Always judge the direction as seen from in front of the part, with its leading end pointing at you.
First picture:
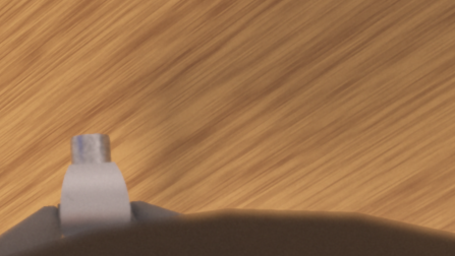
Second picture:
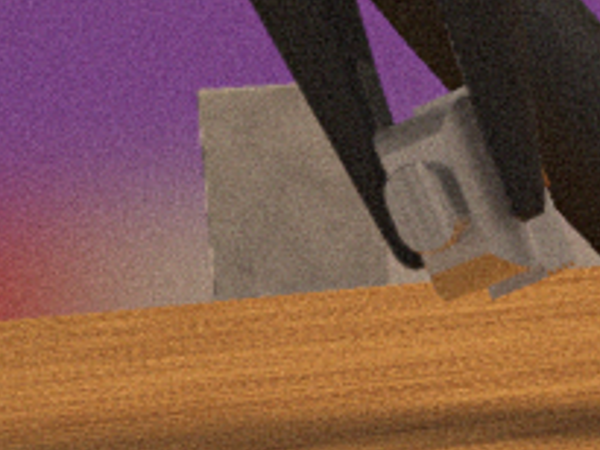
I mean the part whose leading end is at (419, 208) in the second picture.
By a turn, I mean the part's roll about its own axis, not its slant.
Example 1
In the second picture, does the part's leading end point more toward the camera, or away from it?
Toward
